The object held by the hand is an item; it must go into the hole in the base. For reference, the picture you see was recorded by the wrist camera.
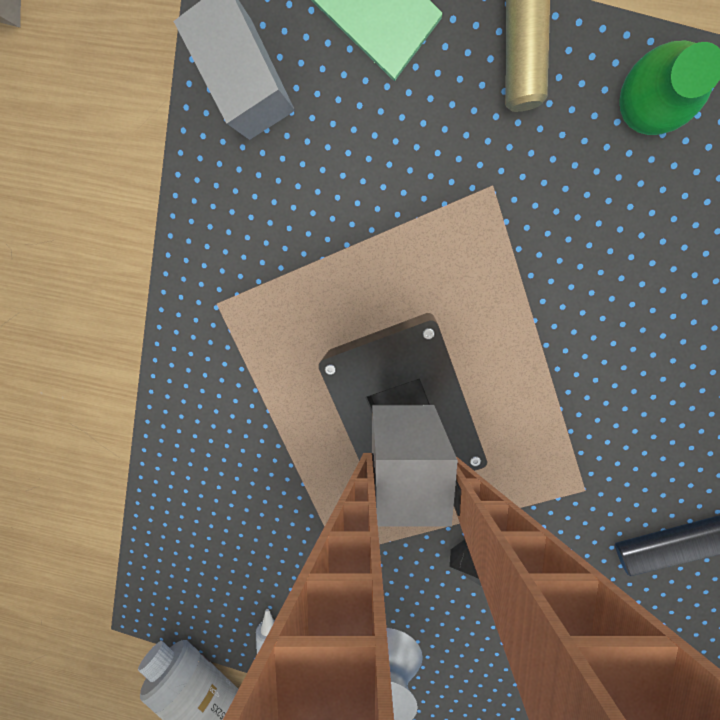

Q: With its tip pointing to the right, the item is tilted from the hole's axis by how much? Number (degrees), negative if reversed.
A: -6
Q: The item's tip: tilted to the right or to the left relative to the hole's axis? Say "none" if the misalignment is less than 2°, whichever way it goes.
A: left
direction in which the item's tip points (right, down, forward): [0.00, -0.31, 0.95]
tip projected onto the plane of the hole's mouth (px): [402, 413]
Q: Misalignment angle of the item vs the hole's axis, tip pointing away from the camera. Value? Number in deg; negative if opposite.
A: -2
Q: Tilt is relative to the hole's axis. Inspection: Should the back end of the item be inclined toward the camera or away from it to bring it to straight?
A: The back end should be inclined 2° toward the camera.
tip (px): [402, 432]
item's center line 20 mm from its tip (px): [407, 458]
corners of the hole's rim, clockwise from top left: [366, 397], [419, 379], [437, 428], [386, 444]
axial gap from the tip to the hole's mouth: 21.2 mm
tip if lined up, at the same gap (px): [402, 432]
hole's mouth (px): [402, 413]
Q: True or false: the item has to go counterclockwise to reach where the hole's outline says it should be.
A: True.
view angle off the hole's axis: 24°
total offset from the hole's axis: 0.1 mm
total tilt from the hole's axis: 7°
